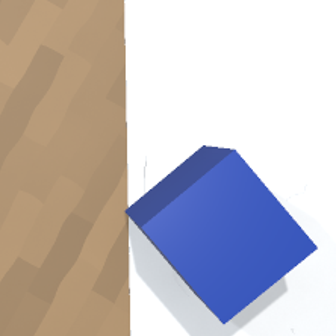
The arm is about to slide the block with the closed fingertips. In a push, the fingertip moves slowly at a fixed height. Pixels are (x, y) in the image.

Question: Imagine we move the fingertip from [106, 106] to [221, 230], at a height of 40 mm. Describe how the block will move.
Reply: It slides along with almost no turn.
